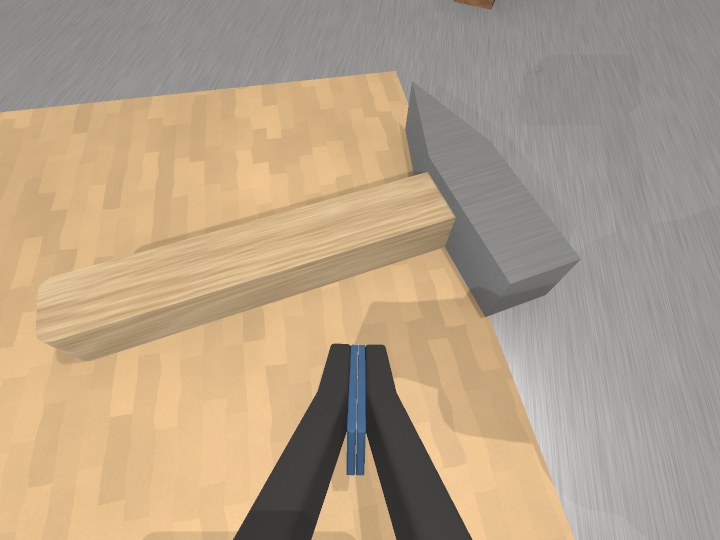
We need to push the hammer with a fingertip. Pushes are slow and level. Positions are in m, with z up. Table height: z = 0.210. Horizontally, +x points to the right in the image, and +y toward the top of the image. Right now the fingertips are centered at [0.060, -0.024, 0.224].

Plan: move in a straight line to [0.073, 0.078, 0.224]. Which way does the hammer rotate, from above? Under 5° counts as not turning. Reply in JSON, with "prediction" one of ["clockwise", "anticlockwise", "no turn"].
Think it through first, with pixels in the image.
The push goes from [357, 363] to [385, 156].
In the image, it goes mostly up.
The center of mass is at [455, 207].
The push's line passes left of the center of mass.
Pushing up, left of the center of mass, turns it clockwise.
Answer: {"prediction": "clockwise"}

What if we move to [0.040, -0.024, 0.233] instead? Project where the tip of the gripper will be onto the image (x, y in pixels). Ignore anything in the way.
[298, 355]
